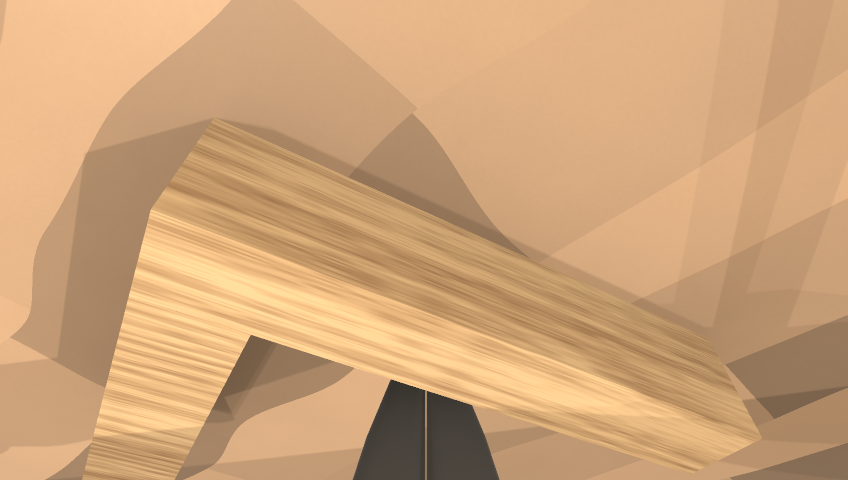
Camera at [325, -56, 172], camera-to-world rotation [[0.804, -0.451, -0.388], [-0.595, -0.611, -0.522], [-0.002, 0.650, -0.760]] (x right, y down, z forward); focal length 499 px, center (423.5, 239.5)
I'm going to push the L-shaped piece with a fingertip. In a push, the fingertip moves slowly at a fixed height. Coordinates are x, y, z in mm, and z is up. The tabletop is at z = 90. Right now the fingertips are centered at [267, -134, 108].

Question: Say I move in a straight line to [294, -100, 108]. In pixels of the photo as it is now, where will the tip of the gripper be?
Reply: [438, 233]

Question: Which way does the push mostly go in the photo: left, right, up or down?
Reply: up

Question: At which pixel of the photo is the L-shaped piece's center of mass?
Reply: [361, 340]

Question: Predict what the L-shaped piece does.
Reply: It slides, and turns counterclockwise by about 30° (seen from above).

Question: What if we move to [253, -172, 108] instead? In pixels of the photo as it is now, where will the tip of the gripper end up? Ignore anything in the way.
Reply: [466, 463]

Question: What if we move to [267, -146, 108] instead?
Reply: [456, 404]

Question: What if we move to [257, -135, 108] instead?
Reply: [394, 398]
